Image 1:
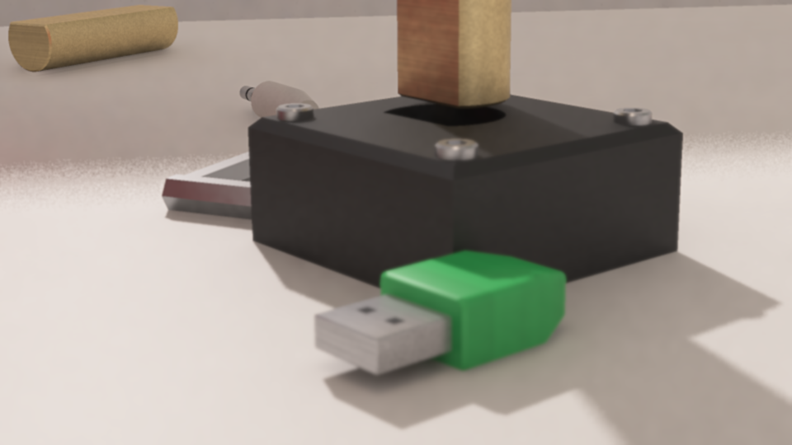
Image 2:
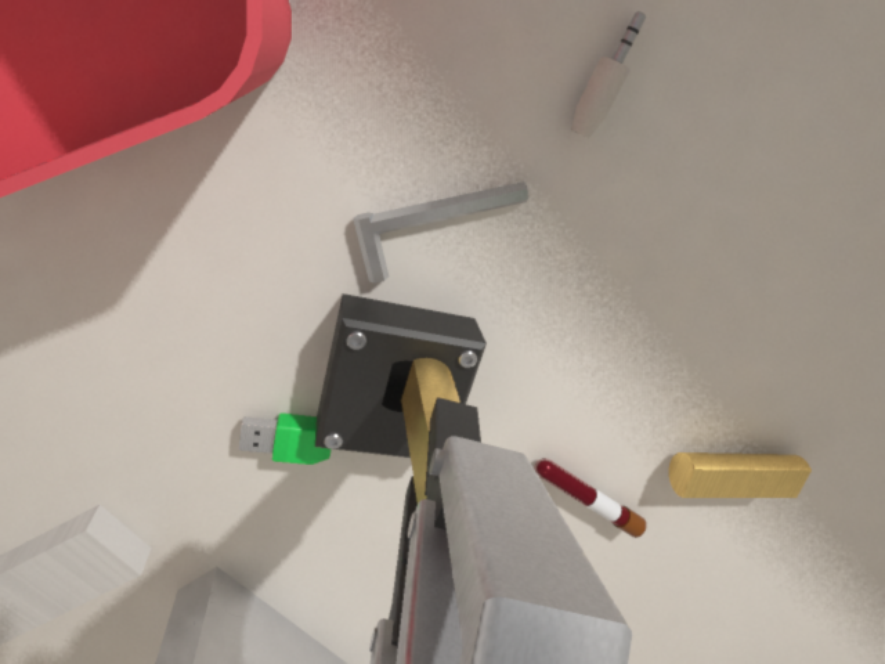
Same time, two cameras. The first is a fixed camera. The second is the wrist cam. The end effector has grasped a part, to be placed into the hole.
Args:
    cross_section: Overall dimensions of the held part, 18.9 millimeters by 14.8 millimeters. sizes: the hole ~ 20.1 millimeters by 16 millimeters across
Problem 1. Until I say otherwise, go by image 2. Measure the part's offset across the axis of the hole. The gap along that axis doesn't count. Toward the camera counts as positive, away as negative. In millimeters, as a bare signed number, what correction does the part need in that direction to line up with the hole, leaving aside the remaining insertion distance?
-1.4
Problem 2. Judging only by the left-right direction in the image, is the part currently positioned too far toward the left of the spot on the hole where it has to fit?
No
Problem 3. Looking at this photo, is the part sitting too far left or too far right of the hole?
It's sitting too far right.
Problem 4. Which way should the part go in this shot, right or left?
It should go left.
